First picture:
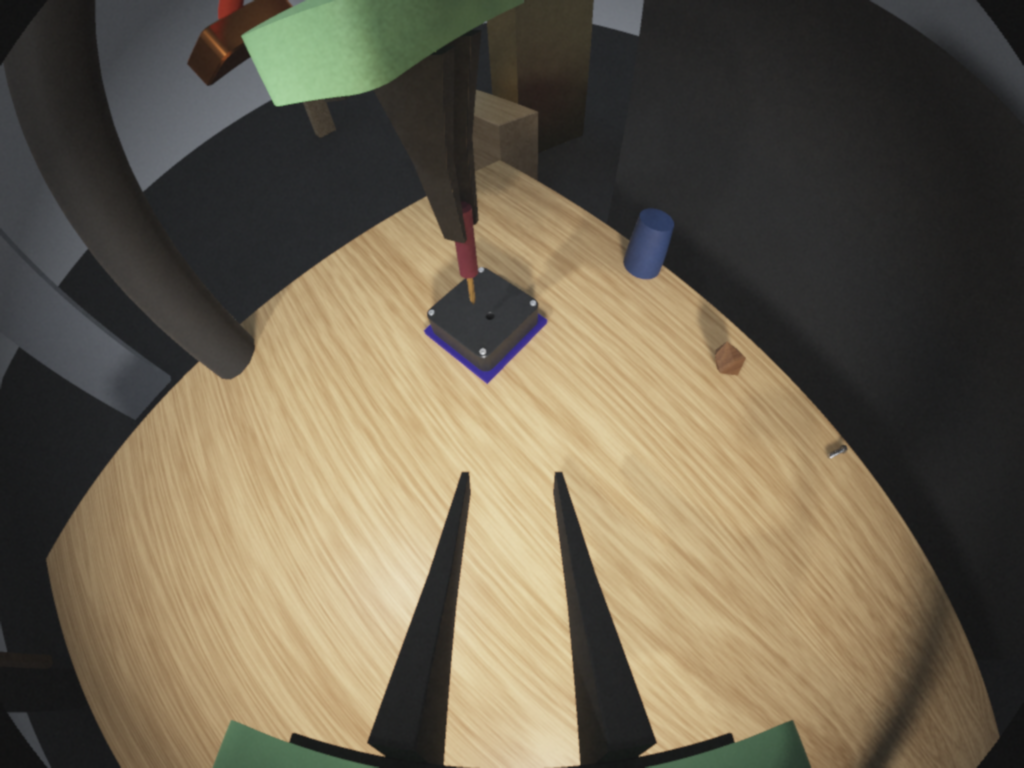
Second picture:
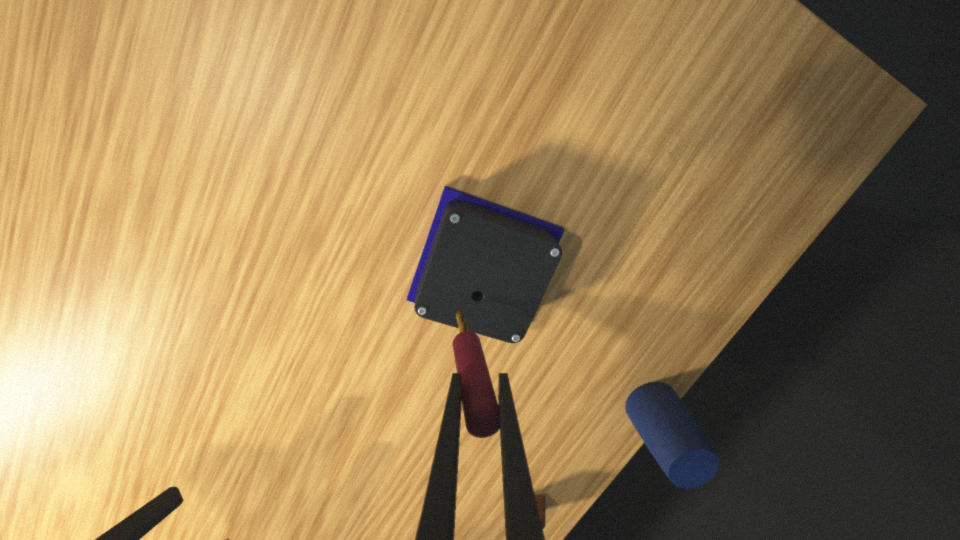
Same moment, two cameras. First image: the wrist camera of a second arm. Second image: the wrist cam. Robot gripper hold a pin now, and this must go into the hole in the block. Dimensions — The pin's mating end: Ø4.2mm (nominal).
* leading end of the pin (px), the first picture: [473, 304]
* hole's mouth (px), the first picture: [490, 316]
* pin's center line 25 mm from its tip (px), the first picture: [470, 281]
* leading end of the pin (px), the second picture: [458, 309]
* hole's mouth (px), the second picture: [477, 296]
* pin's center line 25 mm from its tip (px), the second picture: [464, 333]
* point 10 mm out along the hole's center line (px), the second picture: [478, 304]
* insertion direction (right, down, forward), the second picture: [-0.07, -0.38, 0.92]
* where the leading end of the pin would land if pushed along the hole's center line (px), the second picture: [457, 287]
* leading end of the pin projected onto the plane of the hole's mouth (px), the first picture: [477, 325]
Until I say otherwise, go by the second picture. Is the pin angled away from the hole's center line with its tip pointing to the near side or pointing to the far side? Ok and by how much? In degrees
0 degrees
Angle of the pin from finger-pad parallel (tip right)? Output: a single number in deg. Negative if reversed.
-8
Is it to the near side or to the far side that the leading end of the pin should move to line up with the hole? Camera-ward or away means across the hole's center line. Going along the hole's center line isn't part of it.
far side
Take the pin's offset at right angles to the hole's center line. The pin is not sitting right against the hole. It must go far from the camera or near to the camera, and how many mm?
Far from the camera, by 7 mm.
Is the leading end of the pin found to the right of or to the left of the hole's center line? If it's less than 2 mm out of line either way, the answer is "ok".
left
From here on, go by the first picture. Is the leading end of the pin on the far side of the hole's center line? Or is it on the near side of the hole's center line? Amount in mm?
7 mm to the near side
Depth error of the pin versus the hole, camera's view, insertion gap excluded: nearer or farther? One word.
nearer
